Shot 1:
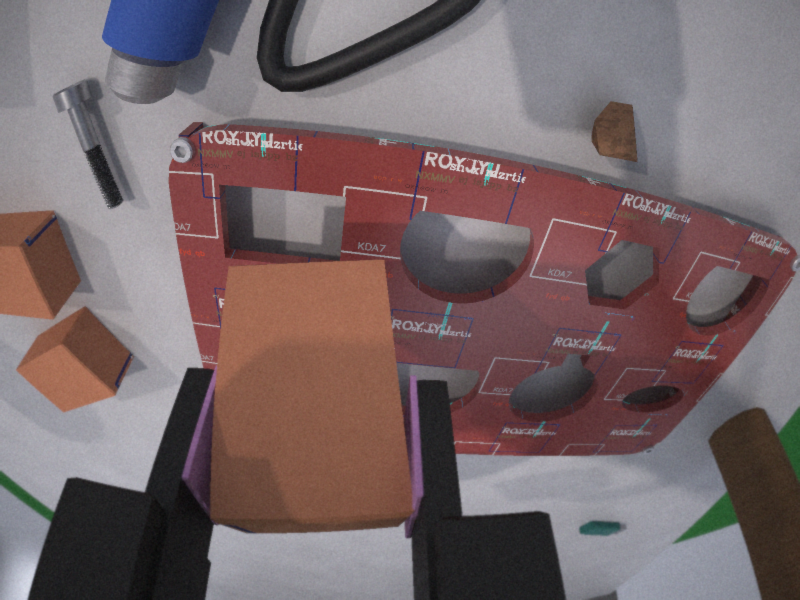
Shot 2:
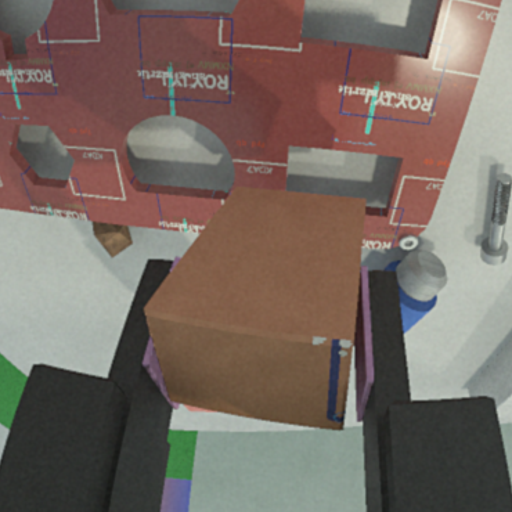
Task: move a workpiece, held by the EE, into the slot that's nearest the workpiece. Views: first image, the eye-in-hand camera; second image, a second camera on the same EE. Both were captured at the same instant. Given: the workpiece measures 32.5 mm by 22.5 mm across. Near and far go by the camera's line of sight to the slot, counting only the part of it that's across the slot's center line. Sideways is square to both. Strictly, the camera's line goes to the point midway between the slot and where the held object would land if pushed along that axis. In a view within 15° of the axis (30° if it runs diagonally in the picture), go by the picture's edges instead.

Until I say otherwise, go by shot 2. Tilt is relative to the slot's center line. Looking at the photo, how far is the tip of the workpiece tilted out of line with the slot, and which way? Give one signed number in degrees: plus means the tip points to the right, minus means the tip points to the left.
7°
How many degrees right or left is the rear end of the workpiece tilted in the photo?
7° left.
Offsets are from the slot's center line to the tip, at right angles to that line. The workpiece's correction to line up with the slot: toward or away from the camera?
Away
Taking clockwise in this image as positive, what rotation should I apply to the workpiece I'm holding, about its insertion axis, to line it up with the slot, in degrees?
+5°
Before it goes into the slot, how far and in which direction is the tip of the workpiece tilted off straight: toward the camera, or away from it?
15° away from the camera
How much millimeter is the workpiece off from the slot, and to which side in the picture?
11.6 mm to the left
